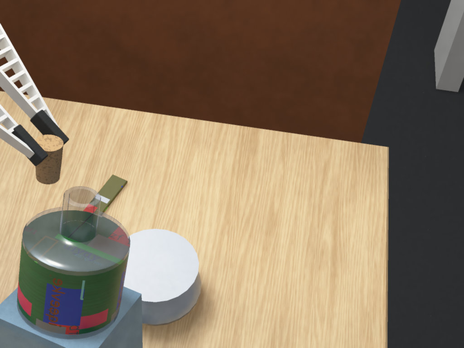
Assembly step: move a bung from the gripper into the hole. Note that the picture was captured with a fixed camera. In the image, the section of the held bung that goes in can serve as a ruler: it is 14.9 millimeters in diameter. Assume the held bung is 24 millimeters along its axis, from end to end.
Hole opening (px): [82, 196]
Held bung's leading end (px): [47, 177]
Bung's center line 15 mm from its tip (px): [48, 156]
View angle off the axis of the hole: 56 degrees
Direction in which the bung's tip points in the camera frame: [-0.16, 0.79, 0.60]
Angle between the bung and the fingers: 57 degrees
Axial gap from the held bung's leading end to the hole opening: 0.56 cm
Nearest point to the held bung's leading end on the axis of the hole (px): [83, 188]
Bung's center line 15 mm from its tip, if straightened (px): [50, 155]
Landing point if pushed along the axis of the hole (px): [47, 185]
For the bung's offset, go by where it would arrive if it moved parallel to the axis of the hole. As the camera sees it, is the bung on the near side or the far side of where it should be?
the far side
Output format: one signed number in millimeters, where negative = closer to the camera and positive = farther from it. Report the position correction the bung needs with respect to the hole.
-7.6
